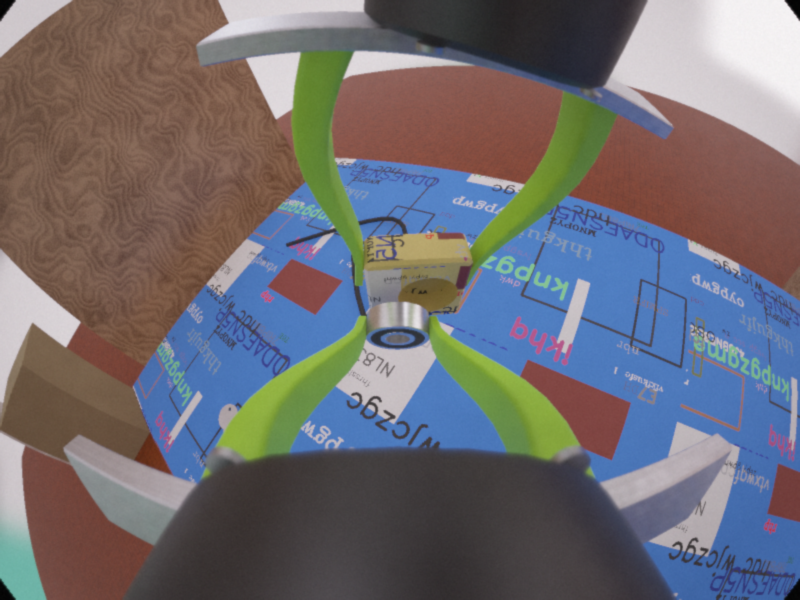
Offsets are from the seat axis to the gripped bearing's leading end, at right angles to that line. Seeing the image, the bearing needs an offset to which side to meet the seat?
The right
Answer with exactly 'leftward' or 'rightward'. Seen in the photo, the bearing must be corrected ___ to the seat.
rightward
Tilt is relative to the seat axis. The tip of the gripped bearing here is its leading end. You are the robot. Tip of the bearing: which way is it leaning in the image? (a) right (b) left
a
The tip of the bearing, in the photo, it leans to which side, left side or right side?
right
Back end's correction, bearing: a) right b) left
a
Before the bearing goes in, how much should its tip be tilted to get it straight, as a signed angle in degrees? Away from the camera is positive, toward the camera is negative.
+3°
